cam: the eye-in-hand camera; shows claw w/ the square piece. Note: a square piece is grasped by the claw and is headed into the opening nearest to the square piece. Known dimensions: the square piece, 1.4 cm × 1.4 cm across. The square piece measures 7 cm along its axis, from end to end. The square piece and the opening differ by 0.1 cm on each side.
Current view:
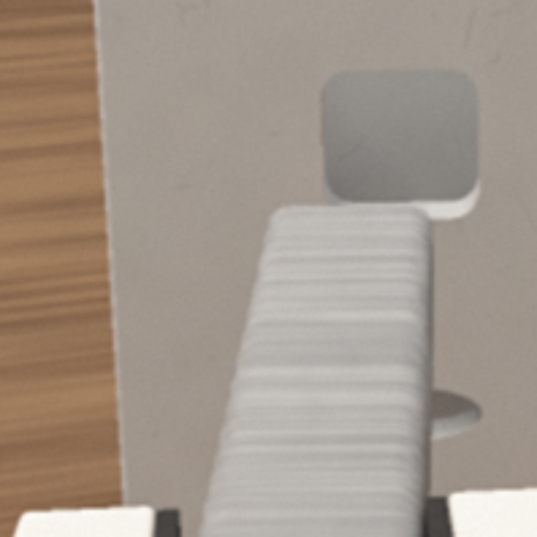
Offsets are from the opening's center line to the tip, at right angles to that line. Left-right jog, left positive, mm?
-3.3 mm
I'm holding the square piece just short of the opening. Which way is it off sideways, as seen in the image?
Left.
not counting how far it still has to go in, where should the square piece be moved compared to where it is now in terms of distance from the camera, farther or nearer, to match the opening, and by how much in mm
farther, 0.7 mm
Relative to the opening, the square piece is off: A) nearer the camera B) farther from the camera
A
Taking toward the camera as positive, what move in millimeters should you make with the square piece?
-0.7 mm
